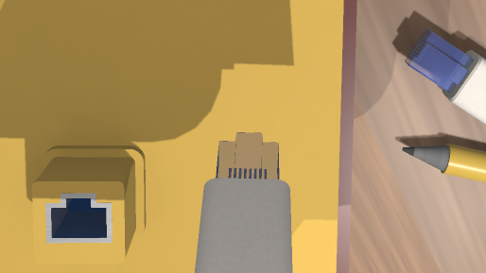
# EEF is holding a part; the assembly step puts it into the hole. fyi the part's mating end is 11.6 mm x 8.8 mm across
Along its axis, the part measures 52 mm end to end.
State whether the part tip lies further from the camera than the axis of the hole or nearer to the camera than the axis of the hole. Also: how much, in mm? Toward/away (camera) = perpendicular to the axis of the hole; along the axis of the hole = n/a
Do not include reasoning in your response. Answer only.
32 mm nearer
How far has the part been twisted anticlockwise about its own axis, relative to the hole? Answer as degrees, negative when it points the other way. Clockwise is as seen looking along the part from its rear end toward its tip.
-2
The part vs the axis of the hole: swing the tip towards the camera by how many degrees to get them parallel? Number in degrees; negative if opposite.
-20
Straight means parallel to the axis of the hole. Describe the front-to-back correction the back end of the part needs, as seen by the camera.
Leaning toward the camera
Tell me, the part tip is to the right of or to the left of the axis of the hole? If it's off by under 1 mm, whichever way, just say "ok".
Right
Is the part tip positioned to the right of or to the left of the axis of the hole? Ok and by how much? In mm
29 mm right
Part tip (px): [248, 154]
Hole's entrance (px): [79, 222]
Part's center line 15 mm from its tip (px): [246, 207]
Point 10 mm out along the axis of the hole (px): [68, 242]
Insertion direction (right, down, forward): [-0.05, -0.15, 0.99]
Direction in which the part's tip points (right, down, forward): [-0.03, -0.50, 0.87]
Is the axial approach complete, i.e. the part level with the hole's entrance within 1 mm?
No
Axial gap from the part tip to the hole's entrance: 17 mm
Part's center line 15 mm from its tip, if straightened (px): [247, 181]
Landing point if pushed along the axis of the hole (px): [249, 128]
